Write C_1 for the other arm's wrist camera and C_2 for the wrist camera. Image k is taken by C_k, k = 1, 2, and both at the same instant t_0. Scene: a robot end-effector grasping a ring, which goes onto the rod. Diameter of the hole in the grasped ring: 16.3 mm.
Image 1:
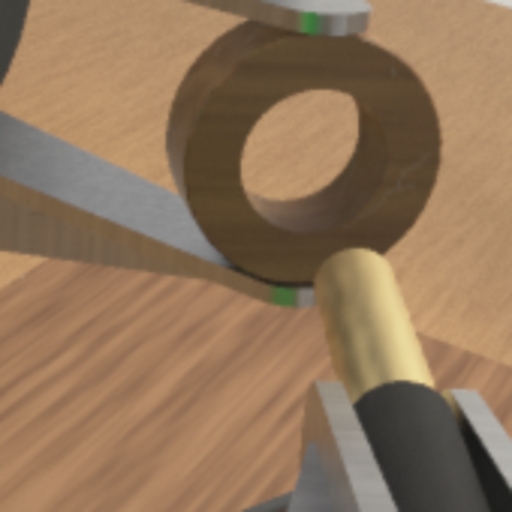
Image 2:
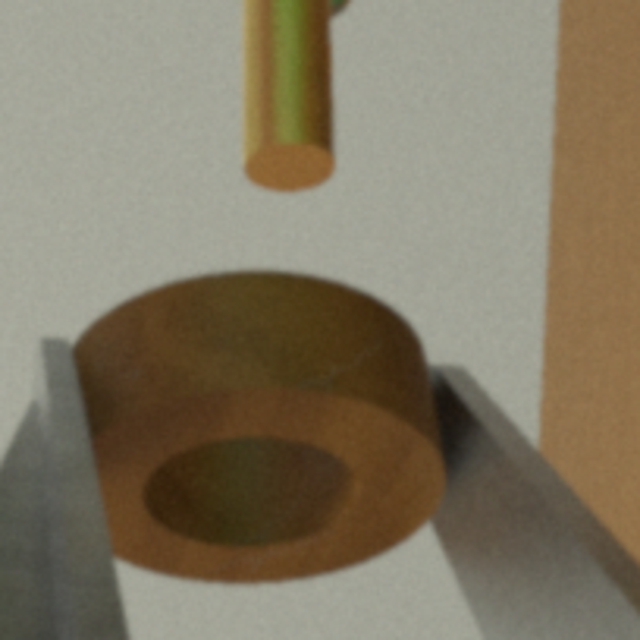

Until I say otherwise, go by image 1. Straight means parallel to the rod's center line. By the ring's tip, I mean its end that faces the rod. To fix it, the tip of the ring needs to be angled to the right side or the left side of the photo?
It needs to be angled to the left side.

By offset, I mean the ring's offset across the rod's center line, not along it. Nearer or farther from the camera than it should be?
nearer

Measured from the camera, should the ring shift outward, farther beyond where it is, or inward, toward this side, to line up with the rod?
Outward

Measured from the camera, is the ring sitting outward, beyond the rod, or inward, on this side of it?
Inward
